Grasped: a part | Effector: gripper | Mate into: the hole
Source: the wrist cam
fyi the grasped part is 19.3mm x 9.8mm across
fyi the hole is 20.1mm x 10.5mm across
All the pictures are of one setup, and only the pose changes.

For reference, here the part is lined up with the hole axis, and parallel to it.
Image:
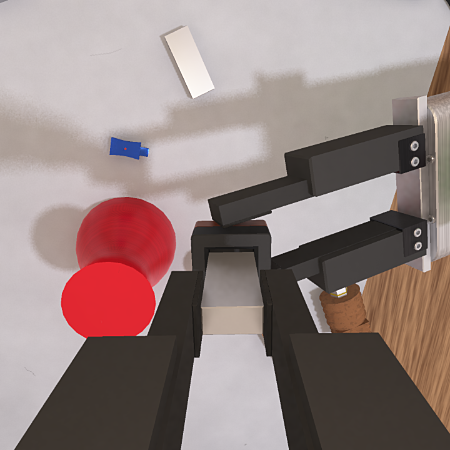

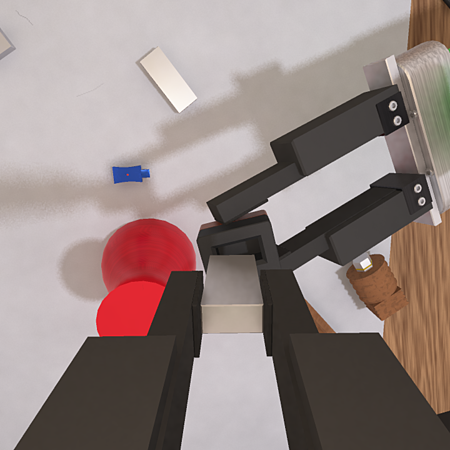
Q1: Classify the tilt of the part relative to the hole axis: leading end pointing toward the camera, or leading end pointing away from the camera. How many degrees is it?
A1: Away, 1.5 degrees

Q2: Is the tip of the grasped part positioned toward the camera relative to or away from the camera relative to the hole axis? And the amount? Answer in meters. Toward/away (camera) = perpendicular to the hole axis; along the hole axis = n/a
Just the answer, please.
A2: Away, 0.0017 m
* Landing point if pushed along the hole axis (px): (232, 258)

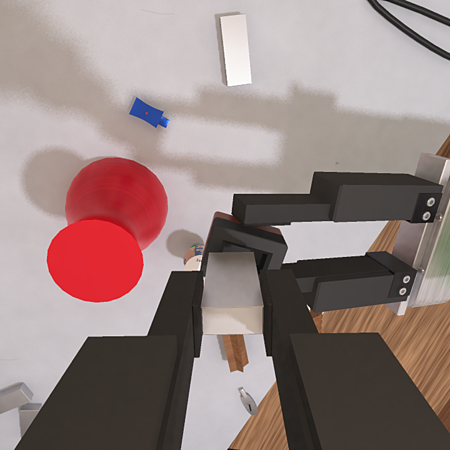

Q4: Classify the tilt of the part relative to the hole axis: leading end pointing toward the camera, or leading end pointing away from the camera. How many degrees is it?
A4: Away, 1.8 degrees

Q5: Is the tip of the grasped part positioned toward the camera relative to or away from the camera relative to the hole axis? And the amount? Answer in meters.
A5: Toward, 0.0016 m
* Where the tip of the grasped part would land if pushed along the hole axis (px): (231, 258)

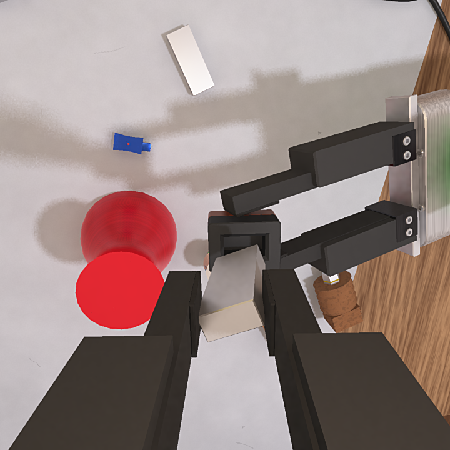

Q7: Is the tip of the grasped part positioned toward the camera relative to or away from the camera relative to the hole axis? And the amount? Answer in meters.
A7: Toward, 0.0007 m
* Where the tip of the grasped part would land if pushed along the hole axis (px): (238, 247)

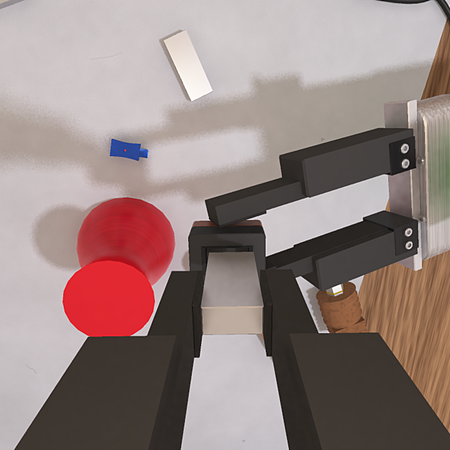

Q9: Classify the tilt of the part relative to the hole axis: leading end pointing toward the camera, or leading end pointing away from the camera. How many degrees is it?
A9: 0.0 degrees

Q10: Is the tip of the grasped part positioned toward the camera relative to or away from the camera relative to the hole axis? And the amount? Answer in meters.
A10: Toward, 0.0016 m
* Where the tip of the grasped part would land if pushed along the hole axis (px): (231, 256)

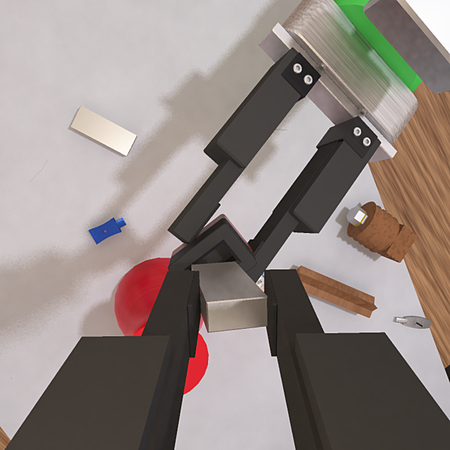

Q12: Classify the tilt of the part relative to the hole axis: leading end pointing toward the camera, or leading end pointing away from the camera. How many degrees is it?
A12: Away, 5.2 degrees

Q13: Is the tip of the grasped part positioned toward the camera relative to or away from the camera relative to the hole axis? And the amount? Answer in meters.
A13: 0.0000 m
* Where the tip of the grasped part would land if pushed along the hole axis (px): (213, 265)
